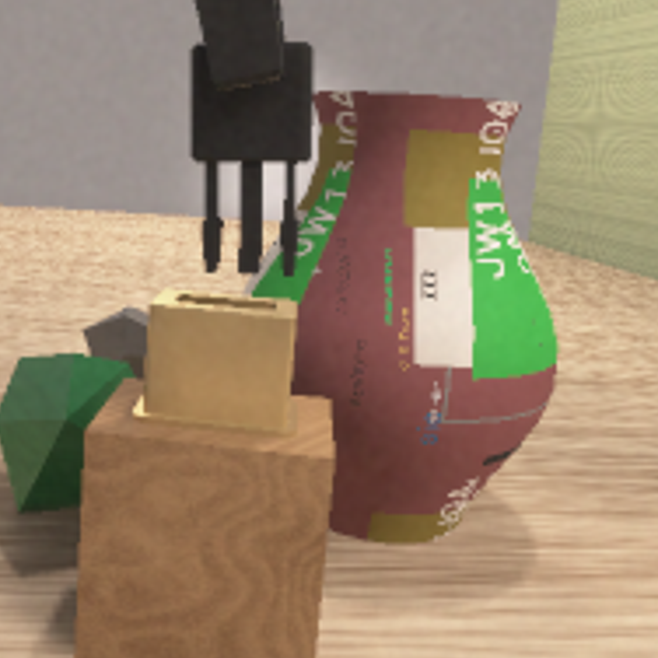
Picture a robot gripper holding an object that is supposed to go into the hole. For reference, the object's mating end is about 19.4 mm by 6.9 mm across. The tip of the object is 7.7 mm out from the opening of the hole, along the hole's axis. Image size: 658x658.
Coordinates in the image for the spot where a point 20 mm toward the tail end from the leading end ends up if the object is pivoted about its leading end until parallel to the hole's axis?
[257, 172]
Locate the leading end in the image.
[250, 272]
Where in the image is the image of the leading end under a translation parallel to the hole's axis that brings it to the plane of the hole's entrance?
[247, 309]
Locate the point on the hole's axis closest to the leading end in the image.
[228, 265]
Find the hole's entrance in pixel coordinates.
[225, 302]
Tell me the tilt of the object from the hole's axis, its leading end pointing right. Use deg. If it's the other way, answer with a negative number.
4
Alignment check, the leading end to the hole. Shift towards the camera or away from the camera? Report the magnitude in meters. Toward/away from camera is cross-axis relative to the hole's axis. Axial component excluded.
Can't tell exactly from this view: somewhere between 0.0020 m towards and 0.0130 m away. A closer look or another angle would help.
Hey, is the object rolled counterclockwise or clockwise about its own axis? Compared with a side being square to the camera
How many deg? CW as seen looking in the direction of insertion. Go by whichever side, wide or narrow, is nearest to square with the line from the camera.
6 degrees clockwise
